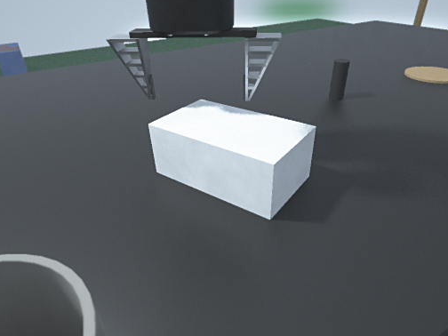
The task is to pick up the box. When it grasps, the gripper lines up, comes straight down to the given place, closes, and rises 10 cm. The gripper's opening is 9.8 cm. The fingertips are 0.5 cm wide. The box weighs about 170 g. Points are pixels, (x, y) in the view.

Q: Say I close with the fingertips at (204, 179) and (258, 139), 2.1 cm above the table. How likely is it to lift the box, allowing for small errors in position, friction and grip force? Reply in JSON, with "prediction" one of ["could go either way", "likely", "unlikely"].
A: {"prediction": "likely"}
